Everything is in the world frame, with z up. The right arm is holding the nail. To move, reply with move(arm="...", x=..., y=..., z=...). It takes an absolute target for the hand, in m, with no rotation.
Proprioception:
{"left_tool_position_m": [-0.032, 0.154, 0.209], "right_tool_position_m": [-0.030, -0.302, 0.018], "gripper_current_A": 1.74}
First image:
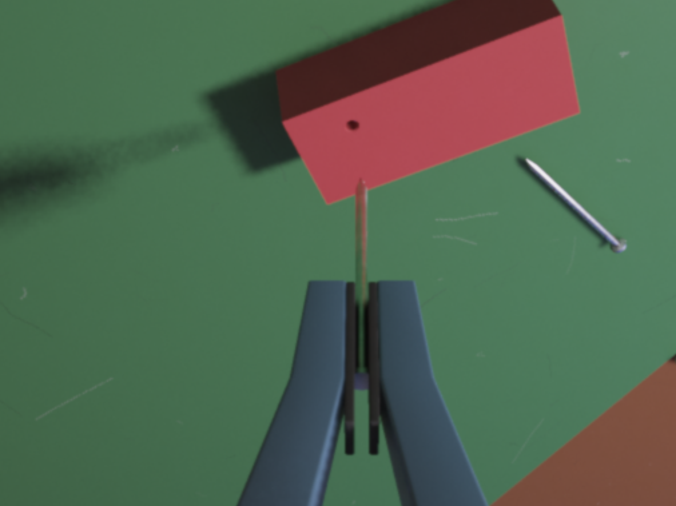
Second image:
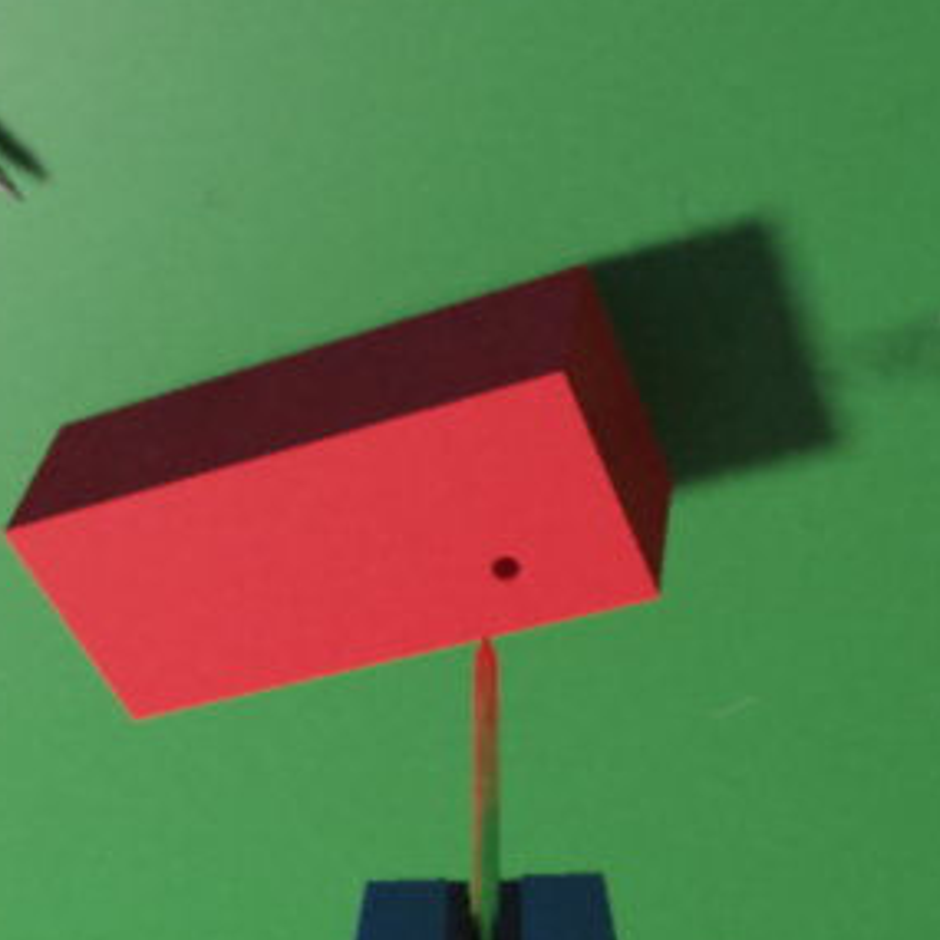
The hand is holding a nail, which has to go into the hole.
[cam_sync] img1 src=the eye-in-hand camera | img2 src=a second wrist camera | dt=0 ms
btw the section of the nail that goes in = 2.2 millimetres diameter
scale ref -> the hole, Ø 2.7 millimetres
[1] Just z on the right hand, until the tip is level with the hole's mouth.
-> move(arm="right", x=-0.030, y=-0.302, z=0.005)
